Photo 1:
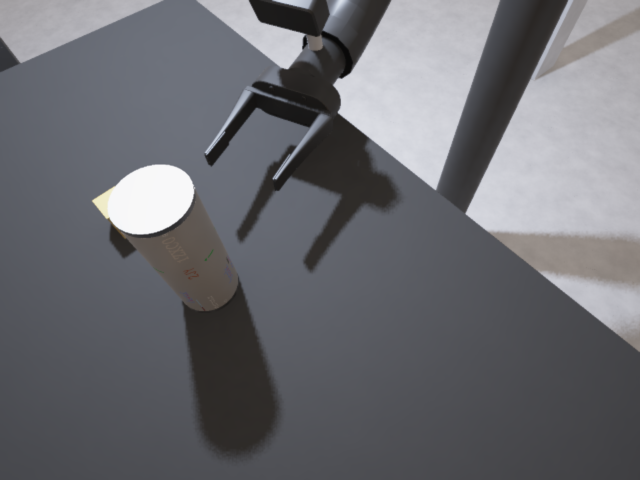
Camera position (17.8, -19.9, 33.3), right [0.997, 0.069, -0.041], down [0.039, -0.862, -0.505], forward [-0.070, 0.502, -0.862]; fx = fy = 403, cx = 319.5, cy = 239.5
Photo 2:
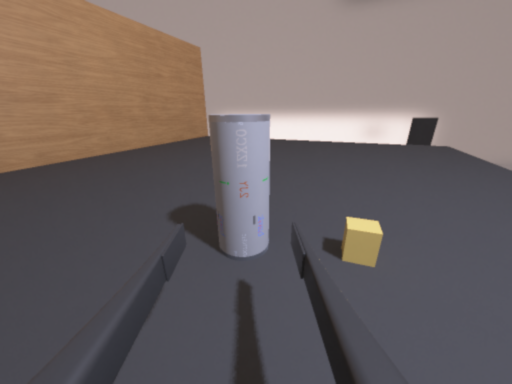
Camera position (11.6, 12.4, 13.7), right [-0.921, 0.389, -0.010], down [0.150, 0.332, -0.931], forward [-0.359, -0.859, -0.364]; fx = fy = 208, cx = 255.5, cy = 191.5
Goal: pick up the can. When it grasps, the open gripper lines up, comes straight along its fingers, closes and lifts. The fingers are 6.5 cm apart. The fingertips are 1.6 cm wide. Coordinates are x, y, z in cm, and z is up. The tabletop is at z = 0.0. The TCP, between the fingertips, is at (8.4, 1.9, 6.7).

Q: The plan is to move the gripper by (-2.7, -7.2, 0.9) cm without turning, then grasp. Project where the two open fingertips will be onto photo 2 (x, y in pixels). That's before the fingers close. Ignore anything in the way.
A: (206, 180) and (275, 179)

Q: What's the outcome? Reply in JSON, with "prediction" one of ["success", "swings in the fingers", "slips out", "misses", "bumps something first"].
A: {"prediction": "success"}
